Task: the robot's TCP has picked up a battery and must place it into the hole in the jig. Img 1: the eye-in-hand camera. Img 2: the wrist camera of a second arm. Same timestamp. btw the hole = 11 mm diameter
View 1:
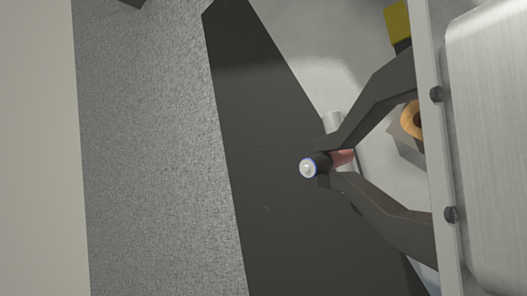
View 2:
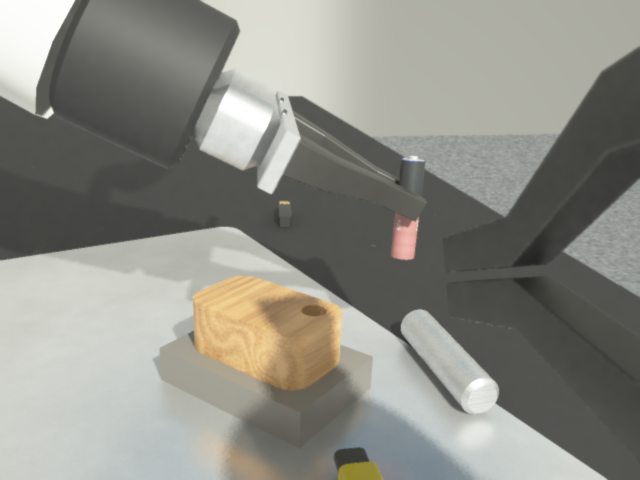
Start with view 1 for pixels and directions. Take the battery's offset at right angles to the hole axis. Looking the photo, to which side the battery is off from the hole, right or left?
Left

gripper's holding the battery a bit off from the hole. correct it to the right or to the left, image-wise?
to the right

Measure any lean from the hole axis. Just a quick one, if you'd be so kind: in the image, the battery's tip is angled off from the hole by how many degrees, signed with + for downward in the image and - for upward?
-8.2°

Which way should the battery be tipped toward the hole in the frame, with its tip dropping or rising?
dropping

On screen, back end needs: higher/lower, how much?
Higher, 8.2°

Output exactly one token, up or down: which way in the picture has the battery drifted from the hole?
down

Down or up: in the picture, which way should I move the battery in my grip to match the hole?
up

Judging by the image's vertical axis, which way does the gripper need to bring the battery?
Up

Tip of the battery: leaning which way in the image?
Right
